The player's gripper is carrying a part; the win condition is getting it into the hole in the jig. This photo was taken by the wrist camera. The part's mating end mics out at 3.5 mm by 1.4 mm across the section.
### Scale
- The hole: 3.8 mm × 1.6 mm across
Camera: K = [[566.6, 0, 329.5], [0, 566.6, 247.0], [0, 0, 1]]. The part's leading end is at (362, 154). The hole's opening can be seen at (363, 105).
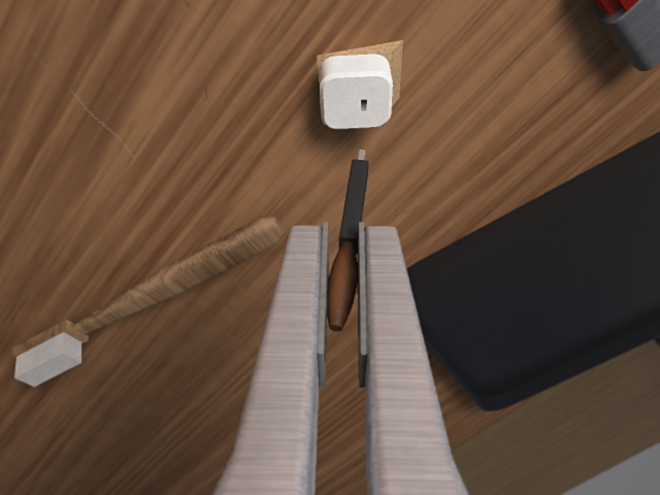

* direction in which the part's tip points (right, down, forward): [0.14, -0.82, 0.56]
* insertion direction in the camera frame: [-0.03, -0.75, 0.66]
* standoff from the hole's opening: 24.5 mm
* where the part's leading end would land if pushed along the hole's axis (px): (356, 96)
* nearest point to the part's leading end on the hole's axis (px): (370, 163)
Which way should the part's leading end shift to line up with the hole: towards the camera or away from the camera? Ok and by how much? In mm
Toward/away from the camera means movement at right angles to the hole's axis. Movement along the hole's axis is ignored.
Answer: 3.1 mm away
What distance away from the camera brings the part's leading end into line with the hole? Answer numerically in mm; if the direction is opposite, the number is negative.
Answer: 3.1
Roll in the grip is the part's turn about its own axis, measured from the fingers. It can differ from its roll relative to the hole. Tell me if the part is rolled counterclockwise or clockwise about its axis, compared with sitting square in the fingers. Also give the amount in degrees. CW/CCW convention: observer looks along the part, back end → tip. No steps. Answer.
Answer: 0°
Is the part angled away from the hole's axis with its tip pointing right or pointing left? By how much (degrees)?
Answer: 11° right
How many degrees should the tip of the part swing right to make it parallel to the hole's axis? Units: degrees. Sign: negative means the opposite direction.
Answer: -11
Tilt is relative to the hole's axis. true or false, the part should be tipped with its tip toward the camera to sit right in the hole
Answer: false
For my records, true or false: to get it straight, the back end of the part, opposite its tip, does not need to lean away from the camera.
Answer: True
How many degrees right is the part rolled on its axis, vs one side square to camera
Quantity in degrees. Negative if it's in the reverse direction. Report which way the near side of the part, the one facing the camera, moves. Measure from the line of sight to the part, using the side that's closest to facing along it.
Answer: -4
